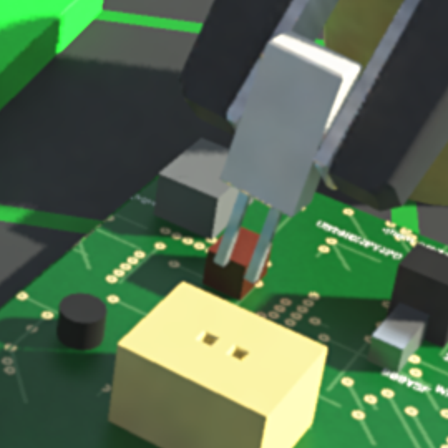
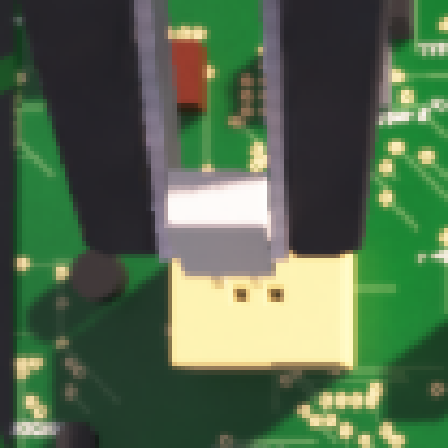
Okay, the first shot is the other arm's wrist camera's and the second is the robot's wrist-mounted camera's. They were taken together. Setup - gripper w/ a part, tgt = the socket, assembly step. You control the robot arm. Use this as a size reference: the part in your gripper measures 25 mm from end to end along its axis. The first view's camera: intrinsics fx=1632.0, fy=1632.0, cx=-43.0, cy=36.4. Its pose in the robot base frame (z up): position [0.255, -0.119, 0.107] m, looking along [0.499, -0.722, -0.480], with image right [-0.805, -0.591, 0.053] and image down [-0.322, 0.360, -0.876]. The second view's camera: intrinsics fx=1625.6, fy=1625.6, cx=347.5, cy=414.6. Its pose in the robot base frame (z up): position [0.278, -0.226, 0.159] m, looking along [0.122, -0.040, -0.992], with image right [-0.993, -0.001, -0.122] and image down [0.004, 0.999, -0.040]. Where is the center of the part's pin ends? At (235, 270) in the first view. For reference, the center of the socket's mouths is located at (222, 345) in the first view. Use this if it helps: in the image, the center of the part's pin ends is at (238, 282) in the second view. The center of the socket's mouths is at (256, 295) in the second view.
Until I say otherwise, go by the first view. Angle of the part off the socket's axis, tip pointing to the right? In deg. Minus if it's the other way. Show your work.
Tip at (235, 270)
20 mm back along its center line: (299, 97)
If it were straight, that would be at (264, 98)
The difference has a component of 34.5 px to the right
At about 10.82 px/mm, that's 34.5 / 10.82 = 3.2 mm
Its rear end leans asin(3.2 / 20) = 9° that way, so its tip points to the left
So: -9

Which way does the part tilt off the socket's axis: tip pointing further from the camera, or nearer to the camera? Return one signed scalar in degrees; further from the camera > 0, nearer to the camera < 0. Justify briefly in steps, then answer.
If it were straight, the part would be seen about 54° from end-on
It's seen about 60° from end-on
Its rear end leans 60 - 54 = 6° further from the camera, so its tip points nearer to the camera
So: -6
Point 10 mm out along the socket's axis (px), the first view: (236, 266)
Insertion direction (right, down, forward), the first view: [-0.05, 0.88, 0.48]
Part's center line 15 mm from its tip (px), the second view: (225, 234)
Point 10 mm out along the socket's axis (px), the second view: (237, 282)
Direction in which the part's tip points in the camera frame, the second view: [0.01, 0.19, 0.98]
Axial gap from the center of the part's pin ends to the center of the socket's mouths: 9.5 mm
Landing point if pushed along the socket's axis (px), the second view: (256, 294)
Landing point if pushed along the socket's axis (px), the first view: (223, 345)
